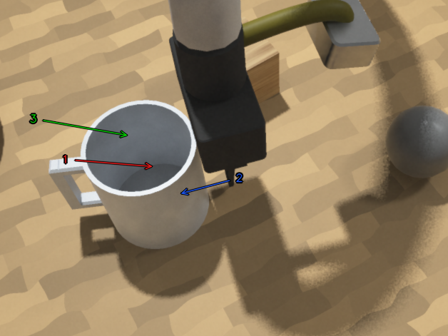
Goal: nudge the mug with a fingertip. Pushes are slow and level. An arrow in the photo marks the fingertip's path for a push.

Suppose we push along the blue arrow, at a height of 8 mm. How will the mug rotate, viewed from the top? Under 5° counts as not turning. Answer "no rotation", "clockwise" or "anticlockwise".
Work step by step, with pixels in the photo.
The push goes from [229, 180] to [181, 193].
In the photo, it goes mostly left.
The center of mass is at [144, 182]. Projected to the push's height, it's at [151, 200].
The push's line passes through the center of mass.
Pushing left, through the center of mass, slides it with almost no turn.
Answer: no rotation
